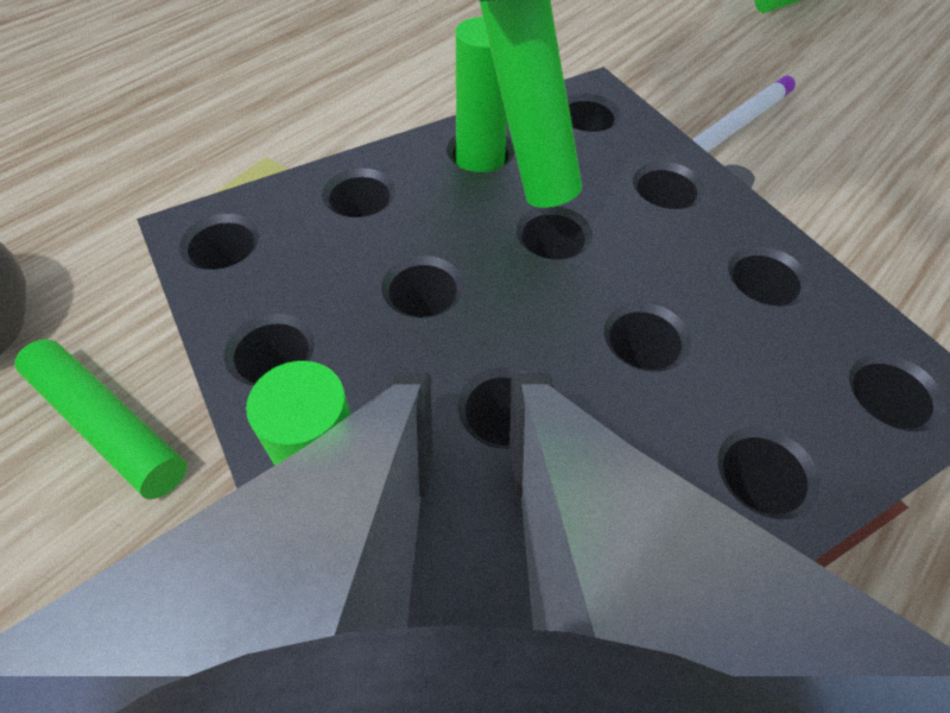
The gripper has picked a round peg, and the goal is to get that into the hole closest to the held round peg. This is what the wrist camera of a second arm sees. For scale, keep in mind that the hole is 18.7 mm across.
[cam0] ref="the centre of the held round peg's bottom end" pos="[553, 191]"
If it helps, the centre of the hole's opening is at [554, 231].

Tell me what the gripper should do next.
Tilt the round peg's tail end 18° right and 10° towards the camera, pivoting on its tip. Move the round peg 2 mm right and 4 mm towards the camera. Then push it straight in.

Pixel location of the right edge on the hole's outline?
[586, 236]

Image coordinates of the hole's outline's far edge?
[557, 210]

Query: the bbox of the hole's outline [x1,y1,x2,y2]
[522, 209, 586, 255]

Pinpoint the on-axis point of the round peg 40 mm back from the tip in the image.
[523, 43]

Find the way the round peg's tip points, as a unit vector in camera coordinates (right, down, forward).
[0.26, 0.71, 0.65]

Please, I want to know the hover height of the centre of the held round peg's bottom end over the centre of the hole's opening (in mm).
11 mm

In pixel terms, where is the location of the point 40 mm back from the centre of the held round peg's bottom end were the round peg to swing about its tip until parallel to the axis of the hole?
[575, 53]

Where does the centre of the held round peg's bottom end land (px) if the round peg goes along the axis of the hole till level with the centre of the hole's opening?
[549, 220]
